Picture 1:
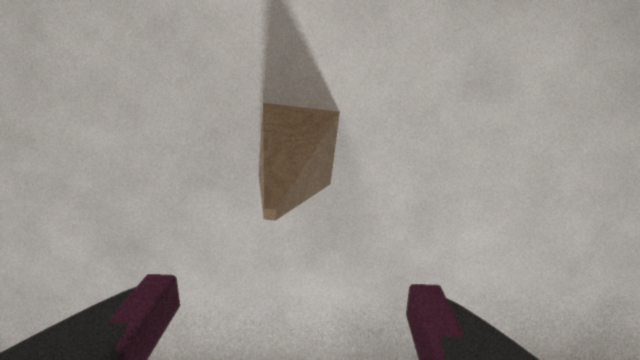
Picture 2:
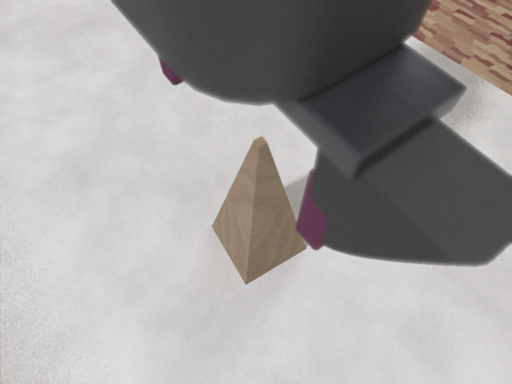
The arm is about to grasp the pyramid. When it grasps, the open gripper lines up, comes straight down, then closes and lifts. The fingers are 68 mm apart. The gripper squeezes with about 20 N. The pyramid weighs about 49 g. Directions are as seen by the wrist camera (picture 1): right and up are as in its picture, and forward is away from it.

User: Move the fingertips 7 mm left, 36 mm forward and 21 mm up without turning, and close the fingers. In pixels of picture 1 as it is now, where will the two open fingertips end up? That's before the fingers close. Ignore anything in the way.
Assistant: (196, 211) and (366, 216)

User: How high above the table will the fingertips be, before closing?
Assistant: 87 mm

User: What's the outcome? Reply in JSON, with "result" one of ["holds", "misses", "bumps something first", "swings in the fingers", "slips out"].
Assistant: {"result": "holds"}

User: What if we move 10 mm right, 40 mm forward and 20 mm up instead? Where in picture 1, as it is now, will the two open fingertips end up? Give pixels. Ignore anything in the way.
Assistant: (242, 212) and (409, 218)

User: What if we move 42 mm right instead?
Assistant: (318, 291) and (549, 300)

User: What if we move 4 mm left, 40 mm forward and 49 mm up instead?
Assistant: (206, 141) and (372, 146)

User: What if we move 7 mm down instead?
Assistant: (178, 314) and (407, 323)

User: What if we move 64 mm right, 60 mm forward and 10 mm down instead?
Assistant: (366, 272) and (514, 278)

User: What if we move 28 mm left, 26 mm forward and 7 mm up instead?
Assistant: (130, 251) and (312, 257)

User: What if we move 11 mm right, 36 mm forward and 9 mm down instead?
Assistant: (240, 286) and (411, 292)

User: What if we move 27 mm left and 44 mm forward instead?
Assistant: (155, 259) and (316, 265)
